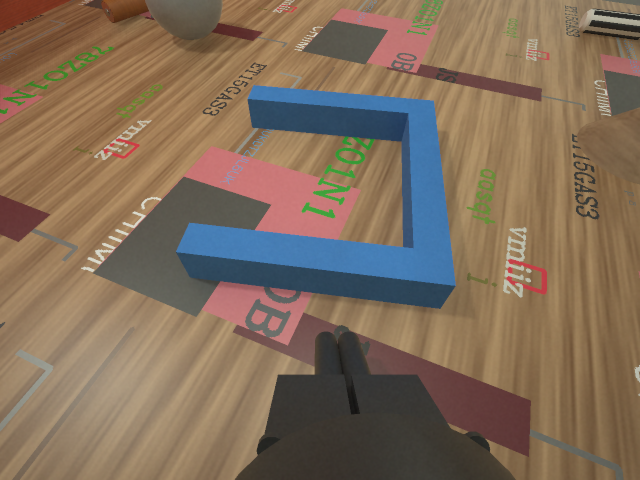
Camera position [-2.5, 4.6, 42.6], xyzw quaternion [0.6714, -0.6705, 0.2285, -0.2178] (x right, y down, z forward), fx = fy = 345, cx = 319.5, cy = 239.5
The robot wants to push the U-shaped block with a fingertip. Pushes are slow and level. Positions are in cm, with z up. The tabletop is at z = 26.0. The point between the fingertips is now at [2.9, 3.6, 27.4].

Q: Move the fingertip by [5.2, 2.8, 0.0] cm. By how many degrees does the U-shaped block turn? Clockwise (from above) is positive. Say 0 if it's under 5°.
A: 9

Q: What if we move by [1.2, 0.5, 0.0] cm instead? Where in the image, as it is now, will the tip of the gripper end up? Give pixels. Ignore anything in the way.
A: [324, 321]

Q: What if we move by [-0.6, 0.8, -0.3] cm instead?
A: [318, 363]

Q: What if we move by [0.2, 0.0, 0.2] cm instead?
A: [336, 341]

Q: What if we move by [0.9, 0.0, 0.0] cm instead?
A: [336, 328]
